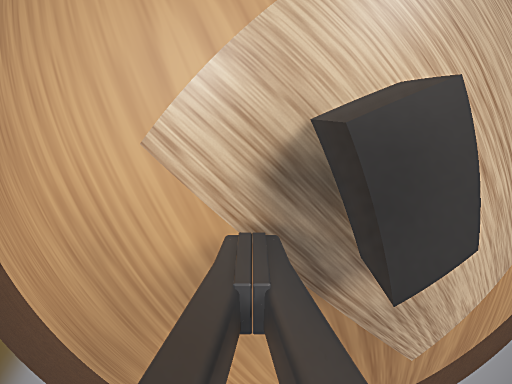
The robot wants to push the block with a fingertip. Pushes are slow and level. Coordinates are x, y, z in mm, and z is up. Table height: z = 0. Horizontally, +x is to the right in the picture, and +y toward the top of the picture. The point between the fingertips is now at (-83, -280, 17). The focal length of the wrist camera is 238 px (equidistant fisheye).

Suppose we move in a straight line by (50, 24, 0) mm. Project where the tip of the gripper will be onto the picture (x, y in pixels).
(376, 199)

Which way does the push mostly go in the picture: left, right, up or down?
right

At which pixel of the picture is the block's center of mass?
(408, 187)

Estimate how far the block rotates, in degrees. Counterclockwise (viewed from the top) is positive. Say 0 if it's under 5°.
0

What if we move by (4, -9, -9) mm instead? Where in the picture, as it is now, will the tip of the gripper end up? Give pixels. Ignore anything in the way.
(260, 261)

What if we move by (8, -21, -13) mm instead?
(267, 275)

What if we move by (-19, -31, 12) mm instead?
(211, 326)

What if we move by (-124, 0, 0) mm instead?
(36, 239)
